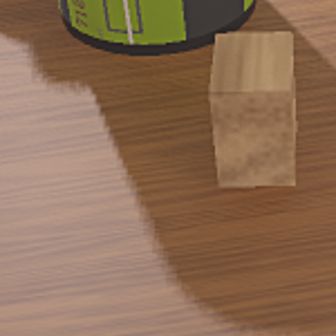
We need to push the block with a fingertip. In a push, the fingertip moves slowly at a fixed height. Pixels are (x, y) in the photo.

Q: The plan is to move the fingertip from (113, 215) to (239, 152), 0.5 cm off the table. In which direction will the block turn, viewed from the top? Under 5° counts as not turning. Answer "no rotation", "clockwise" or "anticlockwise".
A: anticlockwise
